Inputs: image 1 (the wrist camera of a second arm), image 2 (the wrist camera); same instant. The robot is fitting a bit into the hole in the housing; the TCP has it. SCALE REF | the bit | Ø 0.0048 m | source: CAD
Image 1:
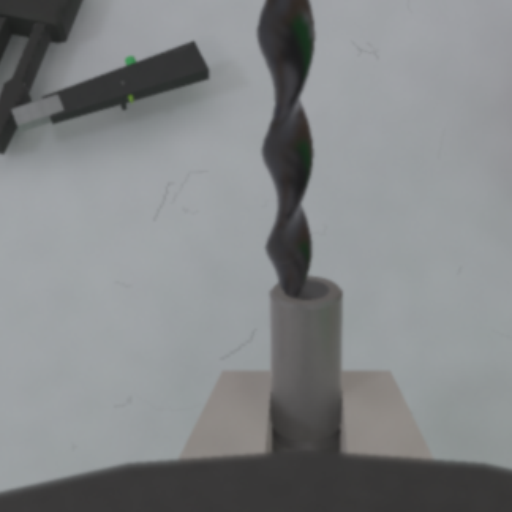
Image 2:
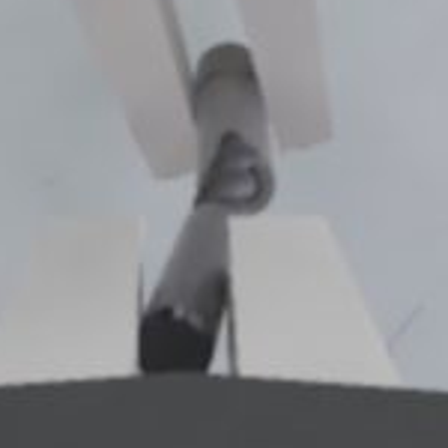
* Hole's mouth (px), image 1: [306, 289]
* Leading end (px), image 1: [289, 282]
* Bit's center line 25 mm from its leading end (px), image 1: [286, 75]
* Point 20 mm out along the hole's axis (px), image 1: [306, 117]
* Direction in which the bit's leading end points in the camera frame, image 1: [-0.01, 0.77, 0.63]
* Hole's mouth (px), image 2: [236, 186]
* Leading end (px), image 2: [240, 151]
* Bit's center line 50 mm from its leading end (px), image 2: [195, 282]
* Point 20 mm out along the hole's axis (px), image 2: [243, 305]
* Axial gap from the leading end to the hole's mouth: 4 mm
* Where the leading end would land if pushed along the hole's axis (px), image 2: [238, 131]
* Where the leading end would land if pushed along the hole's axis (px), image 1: [289, 314]
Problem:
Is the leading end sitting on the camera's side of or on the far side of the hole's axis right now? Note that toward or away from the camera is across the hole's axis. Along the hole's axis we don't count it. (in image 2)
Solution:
Camera's side
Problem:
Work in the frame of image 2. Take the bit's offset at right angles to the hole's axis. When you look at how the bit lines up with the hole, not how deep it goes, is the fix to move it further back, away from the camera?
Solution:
Yes
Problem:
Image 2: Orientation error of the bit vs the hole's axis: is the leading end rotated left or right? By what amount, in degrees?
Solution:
Right, 4.2°
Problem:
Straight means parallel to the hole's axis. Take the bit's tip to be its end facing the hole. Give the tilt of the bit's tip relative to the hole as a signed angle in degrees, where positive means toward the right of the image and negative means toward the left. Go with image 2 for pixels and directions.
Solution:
+4.2°
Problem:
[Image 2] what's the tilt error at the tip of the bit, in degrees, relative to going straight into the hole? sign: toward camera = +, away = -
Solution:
-20.8°
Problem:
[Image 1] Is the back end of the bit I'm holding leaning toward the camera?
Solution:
Yes.
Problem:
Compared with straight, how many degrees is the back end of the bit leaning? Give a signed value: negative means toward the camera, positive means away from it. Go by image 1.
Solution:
-21.2°
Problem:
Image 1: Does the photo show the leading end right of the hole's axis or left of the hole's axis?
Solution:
Left
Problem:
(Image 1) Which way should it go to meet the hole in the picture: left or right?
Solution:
Right
